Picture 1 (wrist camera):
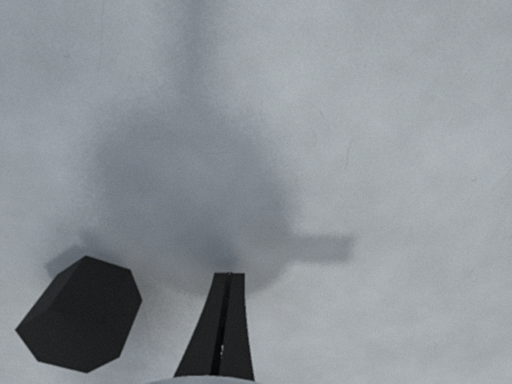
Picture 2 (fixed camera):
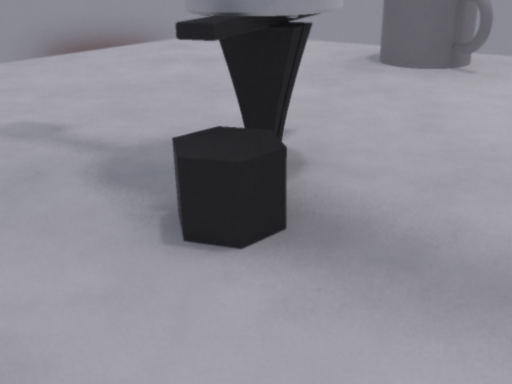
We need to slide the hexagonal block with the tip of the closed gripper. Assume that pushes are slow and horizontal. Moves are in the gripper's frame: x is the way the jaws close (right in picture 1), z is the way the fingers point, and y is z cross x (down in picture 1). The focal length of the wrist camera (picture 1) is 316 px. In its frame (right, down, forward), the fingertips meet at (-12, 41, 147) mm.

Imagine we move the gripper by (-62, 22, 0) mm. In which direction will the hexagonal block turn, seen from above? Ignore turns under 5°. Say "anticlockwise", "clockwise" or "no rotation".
clockwise

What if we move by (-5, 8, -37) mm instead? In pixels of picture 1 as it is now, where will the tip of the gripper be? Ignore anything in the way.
(210, 368)

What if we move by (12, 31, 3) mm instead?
(254, 320)

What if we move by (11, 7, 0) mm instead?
(254, 291)
